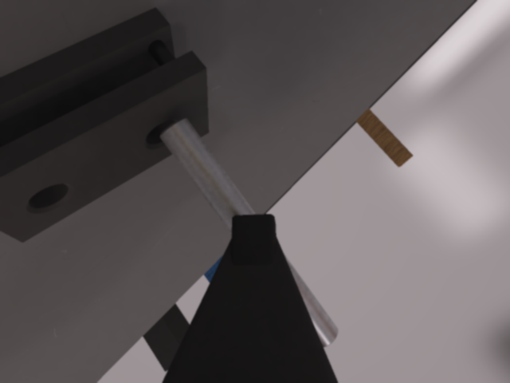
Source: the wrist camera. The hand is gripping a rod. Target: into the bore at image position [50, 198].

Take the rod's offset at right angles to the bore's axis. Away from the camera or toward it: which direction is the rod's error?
Toward the camera.
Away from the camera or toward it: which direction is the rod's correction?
Away from the camera.
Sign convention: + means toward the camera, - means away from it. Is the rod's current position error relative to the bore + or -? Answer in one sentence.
The error is +.
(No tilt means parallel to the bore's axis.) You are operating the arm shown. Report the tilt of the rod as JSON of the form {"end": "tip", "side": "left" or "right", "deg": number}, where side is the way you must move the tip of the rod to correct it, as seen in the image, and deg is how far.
{"end": "tip", "side": "right", "deg": 2}
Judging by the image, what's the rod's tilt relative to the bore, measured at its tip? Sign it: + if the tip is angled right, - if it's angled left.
-2°
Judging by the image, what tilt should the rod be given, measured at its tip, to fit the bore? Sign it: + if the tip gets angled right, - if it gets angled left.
2°
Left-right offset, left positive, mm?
-37 mm
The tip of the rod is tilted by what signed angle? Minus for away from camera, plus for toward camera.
+21°
